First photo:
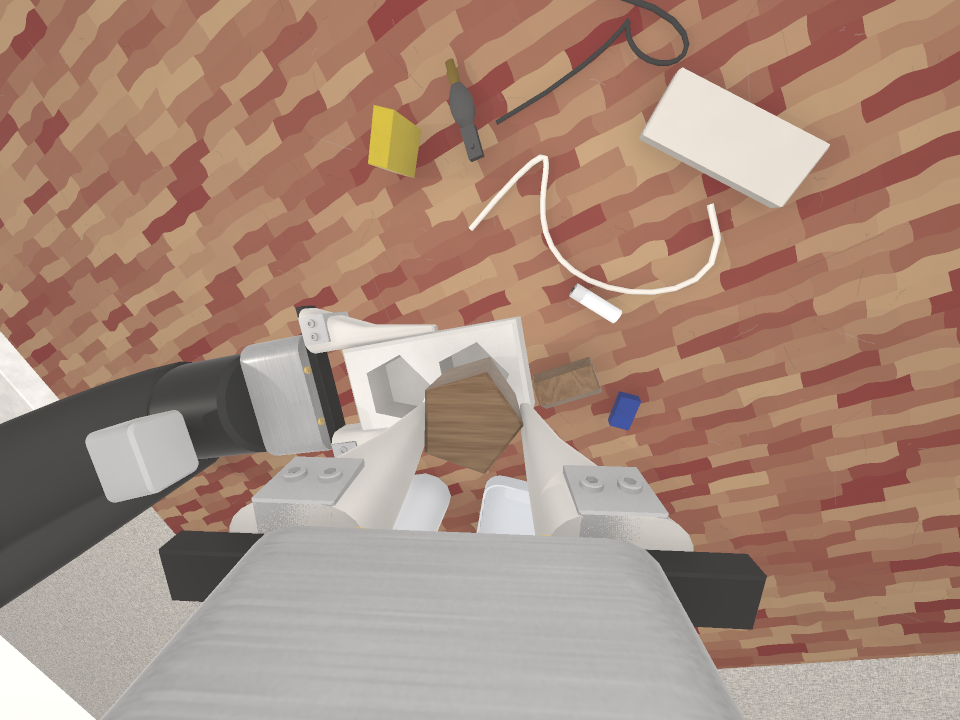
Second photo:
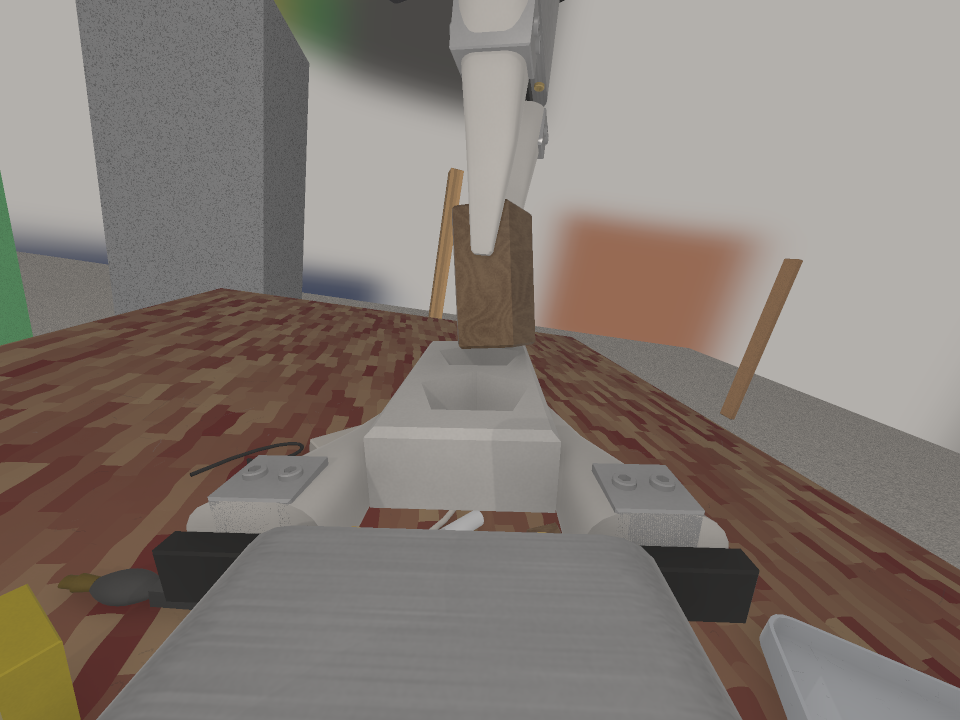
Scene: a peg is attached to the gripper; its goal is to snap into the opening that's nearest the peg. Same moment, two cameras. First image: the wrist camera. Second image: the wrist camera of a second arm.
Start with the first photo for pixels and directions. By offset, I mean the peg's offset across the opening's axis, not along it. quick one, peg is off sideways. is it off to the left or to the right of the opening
to the right
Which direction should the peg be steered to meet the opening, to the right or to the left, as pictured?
It should be steered to the left.
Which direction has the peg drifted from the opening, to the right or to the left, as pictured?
It has drifted to the right.
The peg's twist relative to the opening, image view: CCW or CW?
CW
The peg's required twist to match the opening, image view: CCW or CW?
CCW
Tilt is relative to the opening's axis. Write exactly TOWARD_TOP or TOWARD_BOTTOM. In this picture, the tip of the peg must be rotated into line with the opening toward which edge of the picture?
TOWARD_TOP
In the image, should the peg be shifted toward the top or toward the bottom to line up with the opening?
Toward the top
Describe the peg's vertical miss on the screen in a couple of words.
Too far down
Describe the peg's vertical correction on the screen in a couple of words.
Move it up
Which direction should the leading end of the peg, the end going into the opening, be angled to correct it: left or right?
right
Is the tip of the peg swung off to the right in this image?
No.
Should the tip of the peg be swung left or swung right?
It should be swung right.
